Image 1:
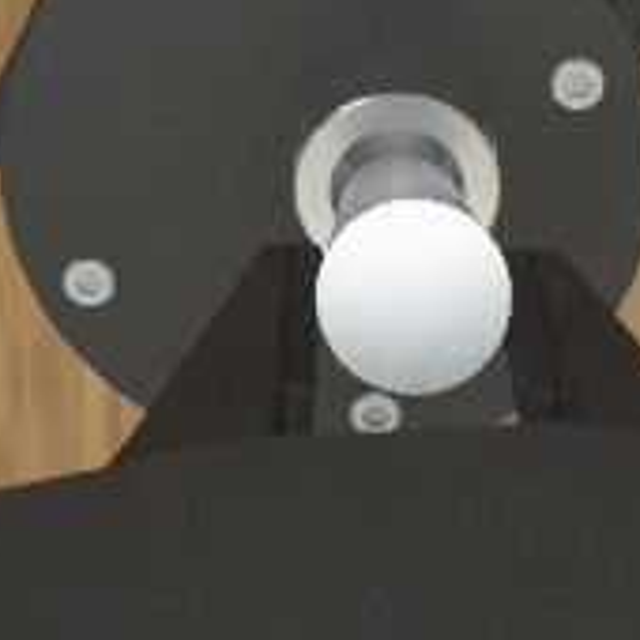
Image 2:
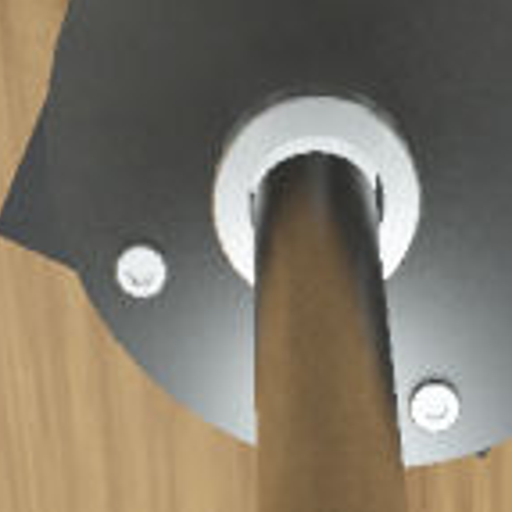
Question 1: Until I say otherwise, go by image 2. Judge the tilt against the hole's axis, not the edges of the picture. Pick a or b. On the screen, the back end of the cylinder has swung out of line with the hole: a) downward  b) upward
a
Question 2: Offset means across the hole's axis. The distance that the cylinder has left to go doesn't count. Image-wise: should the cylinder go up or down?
Down
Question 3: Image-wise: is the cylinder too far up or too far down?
Too far up
